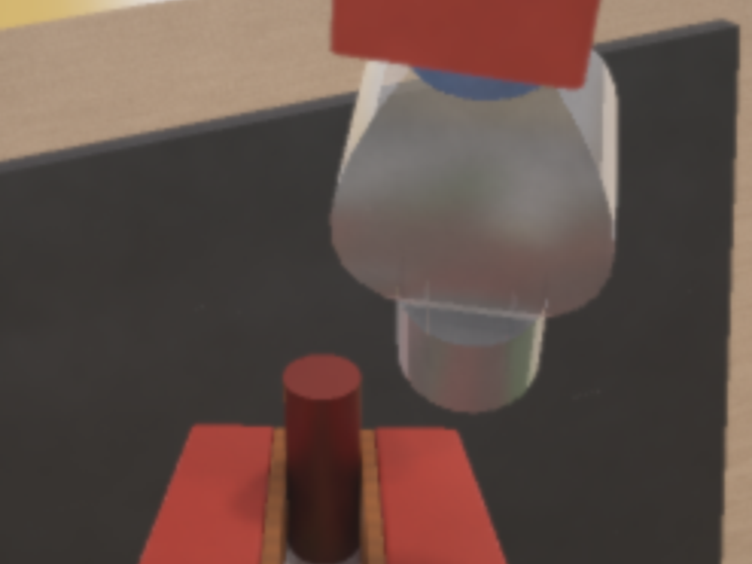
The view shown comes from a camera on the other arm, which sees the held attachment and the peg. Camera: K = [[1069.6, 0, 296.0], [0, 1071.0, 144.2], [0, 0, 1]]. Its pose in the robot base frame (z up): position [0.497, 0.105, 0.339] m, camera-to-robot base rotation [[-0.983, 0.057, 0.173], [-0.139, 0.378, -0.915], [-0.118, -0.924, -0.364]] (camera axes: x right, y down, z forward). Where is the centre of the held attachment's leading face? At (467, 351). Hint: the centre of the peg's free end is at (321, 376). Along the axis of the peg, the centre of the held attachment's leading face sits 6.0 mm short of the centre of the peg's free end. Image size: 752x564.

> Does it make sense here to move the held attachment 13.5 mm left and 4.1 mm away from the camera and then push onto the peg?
Not yet. Swing the held attachment's back end 25° away from the camera, pivoting on its leading end. Then make that move, and push it straight on.

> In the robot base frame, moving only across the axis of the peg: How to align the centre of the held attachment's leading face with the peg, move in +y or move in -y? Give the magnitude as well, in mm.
-y, 3.5 mm

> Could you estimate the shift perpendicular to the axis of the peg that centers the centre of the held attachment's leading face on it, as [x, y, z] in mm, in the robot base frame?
[13.7, -3.5, 1.3]

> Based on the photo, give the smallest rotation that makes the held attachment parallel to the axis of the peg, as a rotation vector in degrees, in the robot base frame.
[25, -1, 2]

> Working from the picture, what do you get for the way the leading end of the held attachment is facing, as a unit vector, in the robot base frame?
[0.08, -0.42, -0.90]
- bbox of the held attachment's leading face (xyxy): [398, 294, 538, 414]
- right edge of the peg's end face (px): (360, 377)
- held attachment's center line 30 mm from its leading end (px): (480, 119)
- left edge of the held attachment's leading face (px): (398, 350)
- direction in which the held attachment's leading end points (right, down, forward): [0.09, 0.68, 0.73]
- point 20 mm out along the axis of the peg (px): (318, 188)
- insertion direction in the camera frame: [0.02, 0.93, 0.38]
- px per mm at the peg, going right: 10.3
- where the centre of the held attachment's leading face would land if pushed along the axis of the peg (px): (465, 407)
